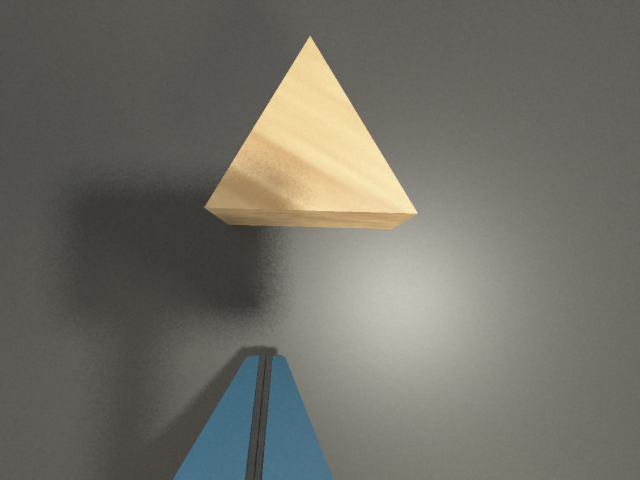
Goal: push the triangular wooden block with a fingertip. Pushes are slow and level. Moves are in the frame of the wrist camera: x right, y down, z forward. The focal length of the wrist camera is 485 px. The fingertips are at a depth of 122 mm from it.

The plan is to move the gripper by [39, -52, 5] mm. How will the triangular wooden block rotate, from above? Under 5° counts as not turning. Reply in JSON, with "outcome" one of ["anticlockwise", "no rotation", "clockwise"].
{"outcome": "anticlockwise"}

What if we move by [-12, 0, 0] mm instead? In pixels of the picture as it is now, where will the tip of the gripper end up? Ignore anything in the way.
[220, 361]

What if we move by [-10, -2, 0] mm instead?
[228, 351]

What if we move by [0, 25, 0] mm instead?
[266, 462]
